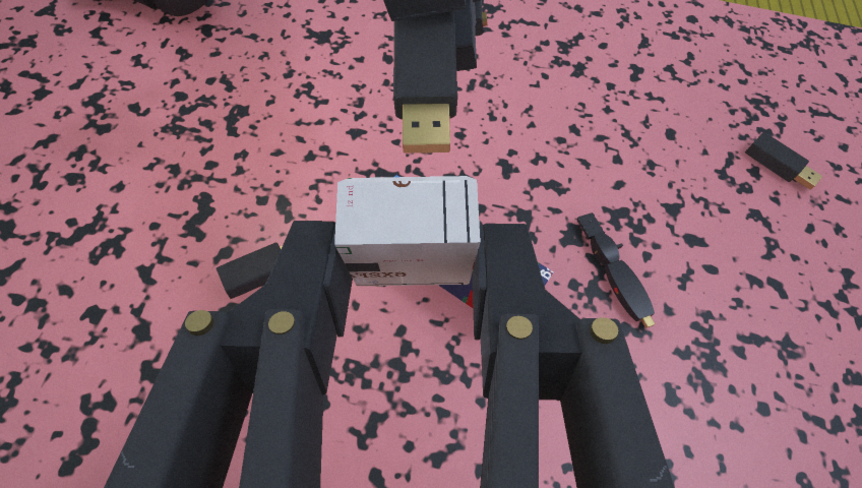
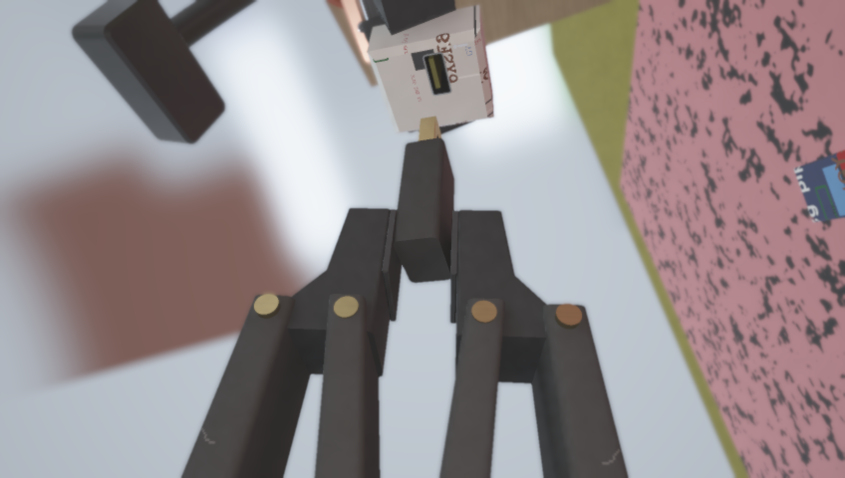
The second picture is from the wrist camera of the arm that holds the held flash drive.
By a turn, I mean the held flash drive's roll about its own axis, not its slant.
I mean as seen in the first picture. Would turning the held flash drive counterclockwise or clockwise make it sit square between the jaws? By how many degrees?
12° counterclockwise
